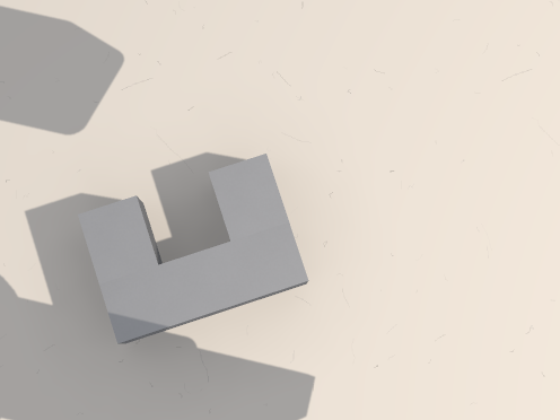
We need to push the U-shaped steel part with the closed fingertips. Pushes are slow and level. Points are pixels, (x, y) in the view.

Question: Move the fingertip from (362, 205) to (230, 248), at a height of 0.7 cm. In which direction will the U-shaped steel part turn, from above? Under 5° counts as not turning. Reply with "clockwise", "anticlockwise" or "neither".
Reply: neither
